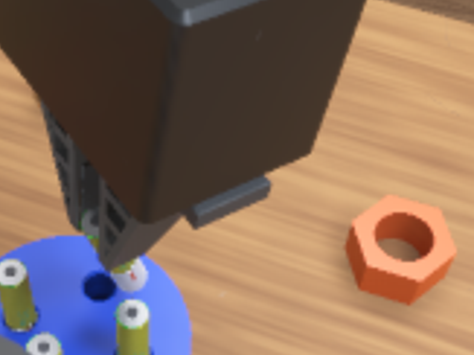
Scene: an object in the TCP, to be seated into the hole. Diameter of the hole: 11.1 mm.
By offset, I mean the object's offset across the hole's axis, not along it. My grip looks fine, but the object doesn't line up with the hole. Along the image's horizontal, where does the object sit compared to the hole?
To the right of it.
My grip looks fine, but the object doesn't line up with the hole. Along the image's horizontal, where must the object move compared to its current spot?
To the left of it.
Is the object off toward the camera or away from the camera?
toward the camera
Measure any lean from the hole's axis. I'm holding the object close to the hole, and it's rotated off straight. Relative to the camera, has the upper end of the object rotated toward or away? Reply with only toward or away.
toward
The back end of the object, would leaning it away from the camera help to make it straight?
Yes
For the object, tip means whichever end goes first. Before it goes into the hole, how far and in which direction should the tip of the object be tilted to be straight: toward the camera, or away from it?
8° toward the camera
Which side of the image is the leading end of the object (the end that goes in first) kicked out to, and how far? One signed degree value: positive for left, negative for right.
-13°
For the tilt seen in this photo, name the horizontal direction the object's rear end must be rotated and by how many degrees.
Right, 13°
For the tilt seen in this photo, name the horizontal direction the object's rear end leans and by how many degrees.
Left, 13°
